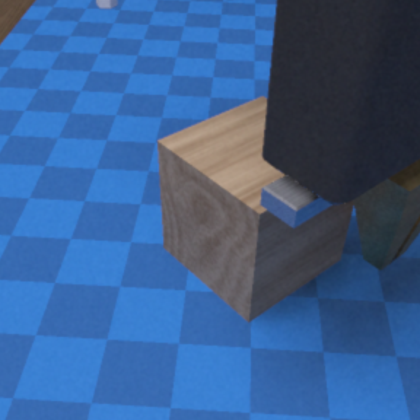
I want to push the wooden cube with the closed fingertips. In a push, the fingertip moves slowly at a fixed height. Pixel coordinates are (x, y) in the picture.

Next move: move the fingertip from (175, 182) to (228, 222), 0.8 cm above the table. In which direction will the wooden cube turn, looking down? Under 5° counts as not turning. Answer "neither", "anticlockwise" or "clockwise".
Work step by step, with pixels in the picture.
In the picture, it goes mostly right.
The center of mass is at (256, 205). Projected to the push's height, it's at (252, 239).
The push's line passes through the center of mass.
Pushing right, through the center of mass, slides it with almost no turn.
Answer: neither
